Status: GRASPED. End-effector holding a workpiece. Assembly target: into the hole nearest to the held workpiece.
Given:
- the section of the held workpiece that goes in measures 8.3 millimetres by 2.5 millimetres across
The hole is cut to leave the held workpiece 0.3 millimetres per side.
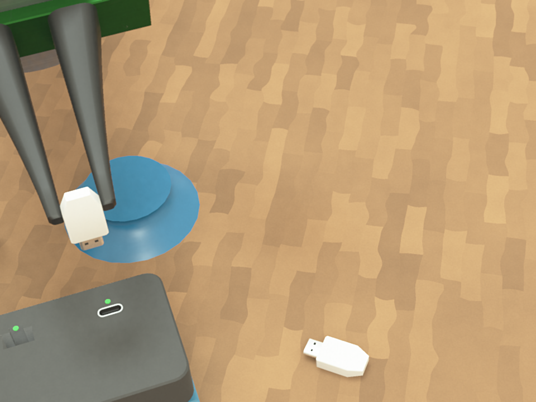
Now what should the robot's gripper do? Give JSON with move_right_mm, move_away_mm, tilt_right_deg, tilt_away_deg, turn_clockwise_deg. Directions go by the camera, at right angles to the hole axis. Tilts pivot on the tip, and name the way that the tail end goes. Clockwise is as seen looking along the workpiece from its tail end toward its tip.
{"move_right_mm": -0.6, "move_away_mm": 1.3, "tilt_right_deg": 0, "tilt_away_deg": 0, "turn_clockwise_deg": 0}
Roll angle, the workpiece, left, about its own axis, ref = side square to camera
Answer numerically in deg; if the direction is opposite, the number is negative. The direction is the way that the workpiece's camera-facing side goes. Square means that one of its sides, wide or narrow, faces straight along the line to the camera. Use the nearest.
+1
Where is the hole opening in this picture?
(110, 310)
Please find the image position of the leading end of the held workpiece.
(92, 245)
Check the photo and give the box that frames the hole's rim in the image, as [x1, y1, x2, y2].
[98, 305, 121, 315]
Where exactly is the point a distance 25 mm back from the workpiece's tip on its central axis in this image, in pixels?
(78, 199)
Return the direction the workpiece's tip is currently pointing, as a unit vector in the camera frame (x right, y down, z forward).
[0.05, 0.67, 0.74]
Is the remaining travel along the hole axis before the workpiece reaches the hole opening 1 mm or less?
No
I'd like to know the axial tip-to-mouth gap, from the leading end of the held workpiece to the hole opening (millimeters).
41.4 mm
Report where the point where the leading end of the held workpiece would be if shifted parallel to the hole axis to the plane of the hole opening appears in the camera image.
(112, 312)
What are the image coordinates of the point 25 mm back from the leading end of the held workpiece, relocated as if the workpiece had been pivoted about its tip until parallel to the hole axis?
(78, 199)
